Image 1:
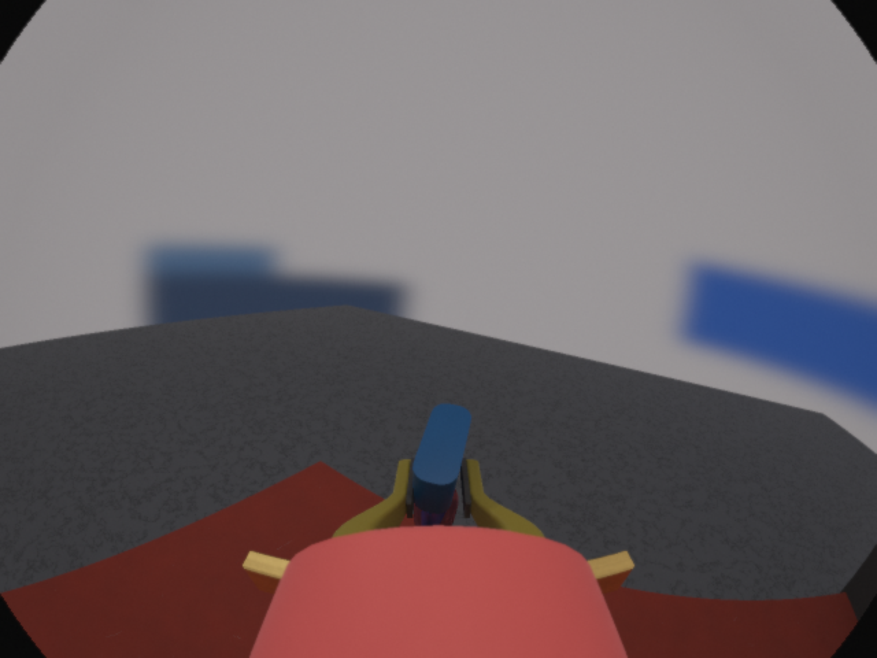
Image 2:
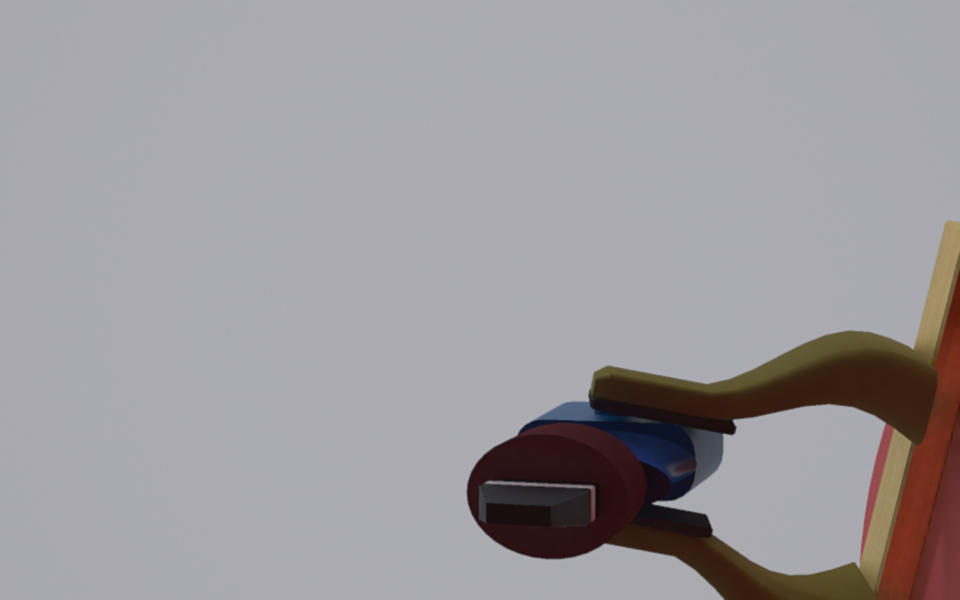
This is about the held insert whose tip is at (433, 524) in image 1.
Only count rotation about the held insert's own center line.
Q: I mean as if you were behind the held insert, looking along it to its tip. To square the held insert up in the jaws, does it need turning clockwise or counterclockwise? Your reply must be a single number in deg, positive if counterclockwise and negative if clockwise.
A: 13
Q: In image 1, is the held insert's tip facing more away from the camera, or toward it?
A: away
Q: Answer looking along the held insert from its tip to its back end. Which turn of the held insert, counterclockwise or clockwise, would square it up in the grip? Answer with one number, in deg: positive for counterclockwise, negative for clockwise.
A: -13
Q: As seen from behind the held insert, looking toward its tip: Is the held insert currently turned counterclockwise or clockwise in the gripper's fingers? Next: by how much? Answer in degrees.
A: clockwise, 13 degrees
